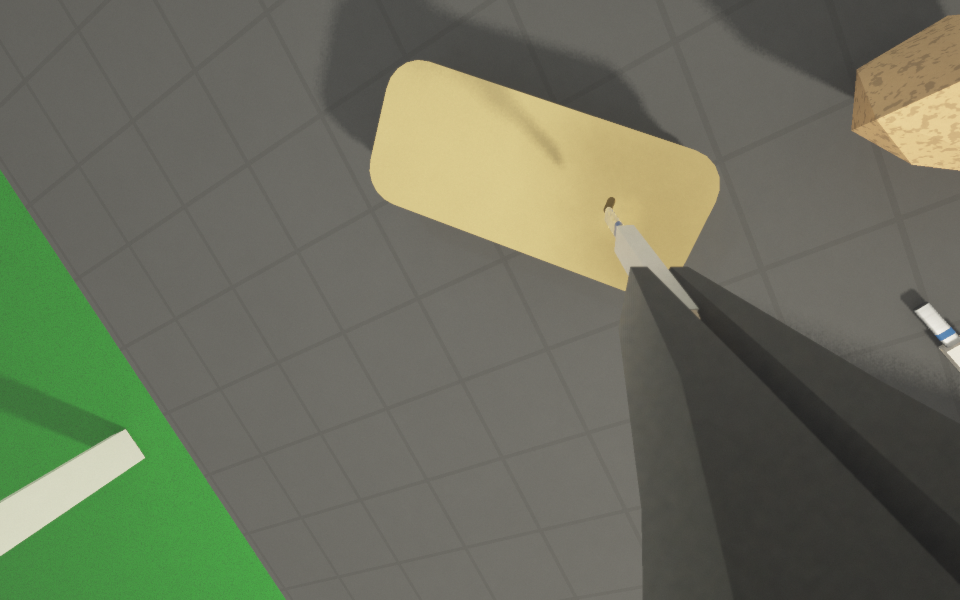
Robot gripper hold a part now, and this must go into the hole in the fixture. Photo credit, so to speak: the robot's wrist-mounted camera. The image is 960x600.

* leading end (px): (608,214)
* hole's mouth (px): (609,205)
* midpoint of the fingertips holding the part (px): (649,295)
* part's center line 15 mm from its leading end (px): (624,238)
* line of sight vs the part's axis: 26 deg

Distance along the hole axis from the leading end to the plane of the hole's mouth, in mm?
Hard to tell from nearly end-on: about 2 to 17 mm. A side view would help.
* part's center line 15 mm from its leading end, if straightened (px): (610,222)
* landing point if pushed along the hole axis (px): (606,209)

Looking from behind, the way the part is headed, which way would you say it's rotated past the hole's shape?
Counterclockwise.

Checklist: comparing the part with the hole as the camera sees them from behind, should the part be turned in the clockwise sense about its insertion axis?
Yes

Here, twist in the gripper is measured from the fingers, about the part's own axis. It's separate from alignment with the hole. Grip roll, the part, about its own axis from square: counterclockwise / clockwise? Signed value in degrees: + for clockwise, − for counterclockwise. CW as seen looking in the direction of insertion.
-4

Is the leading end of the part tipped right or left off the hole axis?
left

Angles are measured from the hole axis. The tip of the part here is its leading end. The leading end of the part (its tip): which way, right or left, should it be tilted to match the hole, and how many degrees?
Right, 13°

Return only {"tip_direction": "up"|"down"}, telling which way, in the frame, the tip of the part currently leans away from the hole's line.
{"tip_direction": "up"}

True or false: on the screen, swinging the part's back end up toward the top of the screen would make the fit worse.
False

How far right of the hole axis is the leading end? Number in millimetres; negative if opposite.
-1

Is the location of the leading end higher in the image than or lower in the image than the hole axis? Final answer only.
lower
